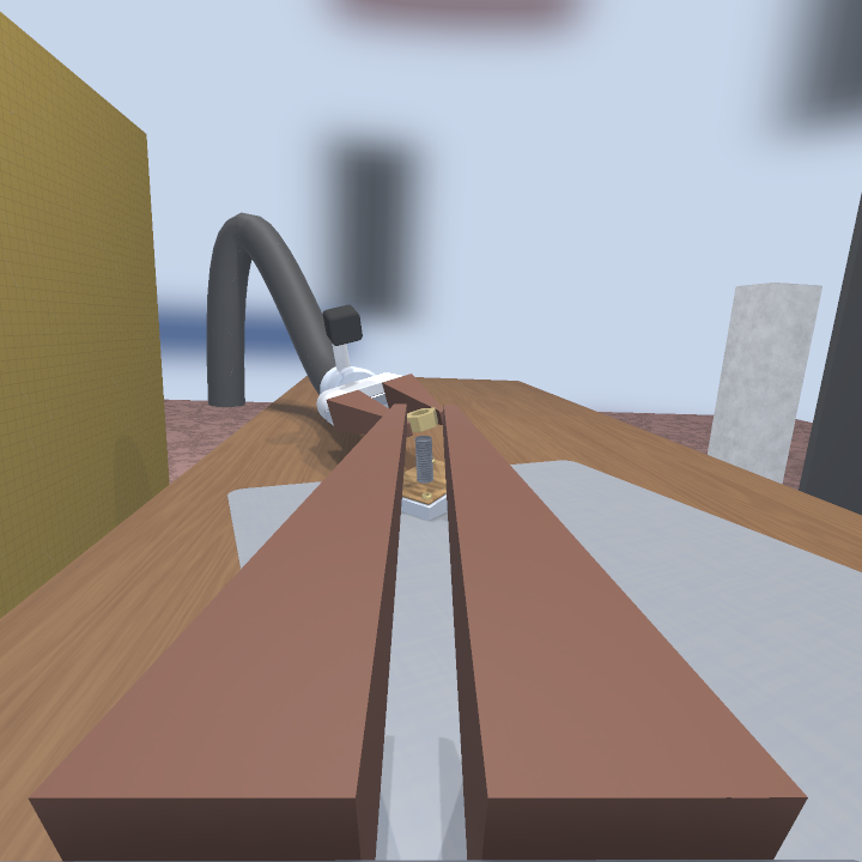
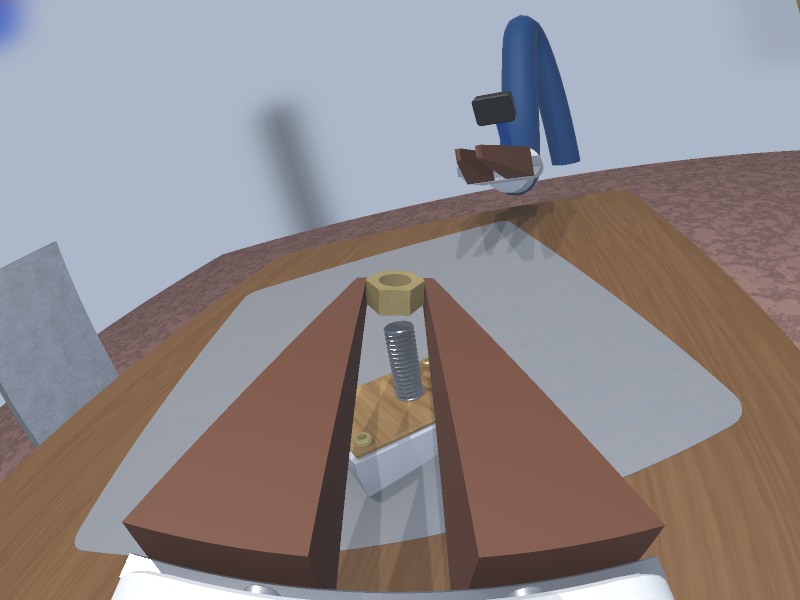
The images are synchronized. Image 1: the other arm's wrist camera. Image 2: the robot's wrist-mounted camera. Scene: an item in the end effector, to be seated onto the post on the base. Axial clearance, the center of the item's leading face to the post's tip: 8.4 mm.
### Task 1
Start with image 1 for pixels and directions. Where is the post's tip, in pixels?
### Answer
(423, 438)
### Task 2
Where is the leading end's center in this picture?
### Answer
(423, 426)
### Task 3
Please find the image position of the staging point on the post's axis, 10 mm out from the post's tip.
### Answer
(422, 424)
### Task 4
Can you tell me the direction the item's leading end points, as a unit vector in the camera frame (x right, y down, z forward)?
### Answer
[0.23, 0.93, 0.27]
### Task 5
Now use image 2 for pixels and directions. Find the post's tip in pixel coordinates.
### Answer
(398, 326)
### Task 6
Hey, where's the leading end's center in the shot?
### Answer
(395, 304)
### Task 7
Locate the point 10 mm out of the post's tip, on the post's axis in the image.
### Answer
(394, 301)
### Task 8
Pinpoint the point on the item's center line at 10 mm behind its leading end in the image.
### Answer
(395, 280)
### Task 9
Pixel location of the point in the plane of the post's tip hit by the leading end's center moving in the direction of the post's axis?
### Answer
(398, 324)
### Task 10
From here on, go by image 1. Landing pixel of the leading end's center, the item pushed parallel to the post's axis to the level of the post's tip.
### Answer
(424, 438)
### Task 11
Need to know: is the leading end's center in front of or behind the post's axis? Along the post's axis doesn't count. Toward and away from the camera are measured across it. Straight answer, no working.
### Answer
in front
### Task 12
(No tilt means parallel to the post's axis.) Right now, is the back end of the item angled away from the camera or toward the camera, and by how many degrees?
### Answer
Away from the camera, 2.6 degrees
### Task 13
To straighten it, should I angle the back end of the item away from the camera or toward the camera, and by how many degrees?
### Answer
Toward the camera, 2.6 degrees
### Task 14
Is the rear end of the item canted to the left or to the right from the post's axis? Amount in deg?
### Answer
left, 11.1 degrees
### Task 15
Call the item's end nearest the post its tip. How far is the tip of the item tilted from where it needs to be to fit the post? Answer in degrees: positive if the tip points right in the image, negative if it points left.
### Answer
+11.1°
